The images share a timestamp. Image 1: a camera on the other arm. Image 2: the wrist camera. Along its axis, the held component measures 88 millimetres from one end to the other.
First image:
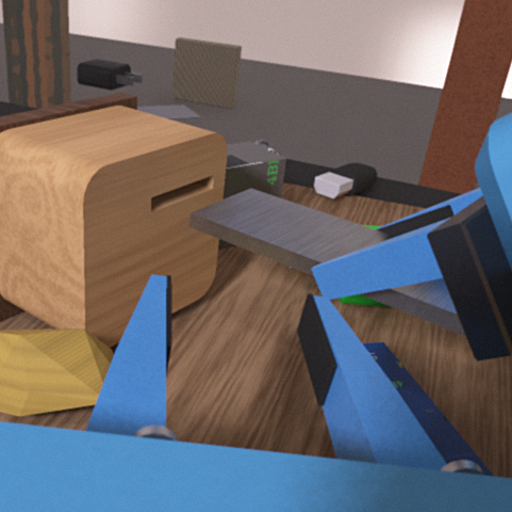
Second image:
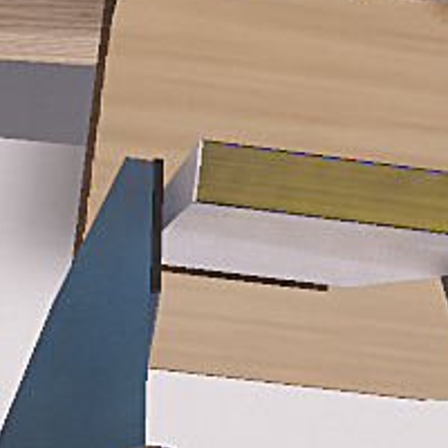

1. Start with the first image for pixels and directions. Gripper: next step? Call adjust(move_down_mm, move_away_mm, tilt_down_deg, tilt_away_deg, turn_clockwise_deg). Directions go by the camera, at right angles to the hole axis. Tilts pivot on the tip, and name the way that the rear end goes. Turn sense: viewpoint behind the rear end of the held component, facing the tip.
adjust(-0.1, -0.1, 0, 0, 0)

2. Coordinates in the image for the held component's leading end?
(220, 206)

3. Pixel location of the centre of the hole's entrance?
(183, 192)

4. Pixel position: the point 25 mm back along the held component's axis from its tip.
(289, 231)

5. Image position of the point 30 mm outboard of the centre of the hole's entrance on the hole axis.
(261, 220)

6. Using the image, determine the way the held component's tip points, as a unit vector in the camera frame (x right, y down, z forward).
[-0.75, -0.38, 0.54]

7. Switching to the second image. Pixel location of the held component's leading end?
(242, 257)

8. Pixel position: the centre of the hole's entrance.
(228, 263)

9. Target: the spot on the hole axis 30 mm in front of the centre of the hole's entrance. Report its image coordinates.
(258, 253)

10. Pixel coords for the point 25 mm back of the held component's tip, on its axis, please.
(270, 247)

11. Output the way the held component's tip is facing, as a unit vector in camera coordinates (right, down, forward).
[-0.09, 0.06, 0.99]

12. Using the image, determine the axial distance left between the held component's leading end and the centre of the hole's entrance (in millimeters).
15.0

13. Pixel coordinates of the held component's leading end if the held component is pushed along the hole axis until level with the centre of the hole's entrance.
(228, 262)

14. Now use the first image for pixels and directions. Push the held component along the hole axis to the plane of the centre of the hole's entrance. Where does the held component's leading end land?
(183, 193)

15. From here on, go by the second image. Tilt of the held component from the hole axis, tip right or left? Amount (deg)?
0.0°

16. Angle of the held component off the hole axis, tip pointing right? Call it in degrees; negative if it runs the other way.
0.0
